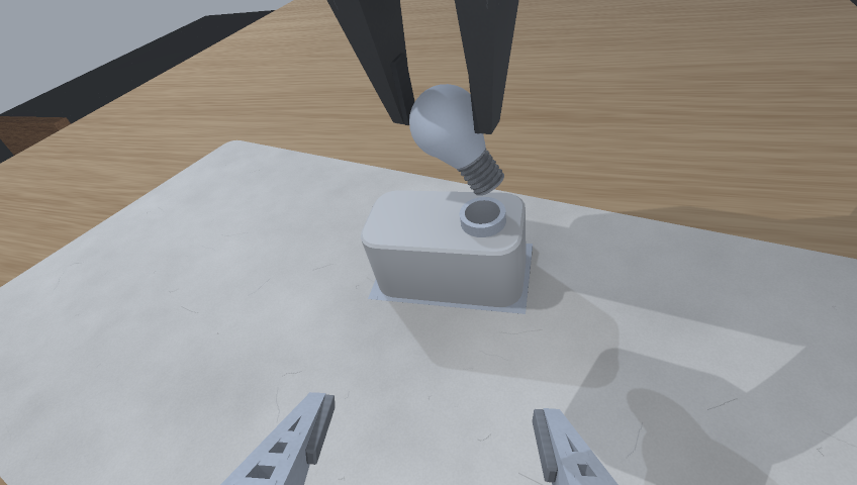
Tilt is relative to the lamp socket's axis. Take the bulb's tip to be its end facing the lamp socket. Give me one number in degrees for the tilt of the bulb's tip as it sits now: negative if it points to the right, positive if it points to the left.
-28°
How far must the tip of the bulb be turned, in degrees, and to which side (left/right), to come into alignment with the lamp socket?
28 degrees, left
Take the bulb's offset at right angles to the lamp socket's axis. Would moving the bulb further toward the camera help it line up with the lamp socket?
No
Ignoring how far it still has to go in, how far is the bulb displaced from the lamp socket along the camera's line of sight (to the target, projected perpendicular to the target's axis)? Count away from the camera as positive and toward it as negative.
-1.4 mm
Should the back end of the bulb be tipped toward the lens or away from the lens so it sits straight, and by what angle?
Toward the lens, 15°
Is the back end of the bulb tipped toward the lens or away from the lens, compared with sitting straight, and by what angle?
Away from the lens, 15°
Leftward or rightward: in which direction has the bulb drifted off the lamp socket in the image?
Rightward
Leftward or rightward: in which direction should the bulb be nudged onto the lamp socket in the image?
Leftward
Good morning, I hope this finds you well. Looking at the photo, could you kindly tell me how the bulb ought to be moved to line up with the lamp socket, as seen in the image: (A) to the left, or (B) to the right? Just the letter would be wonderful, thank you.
A
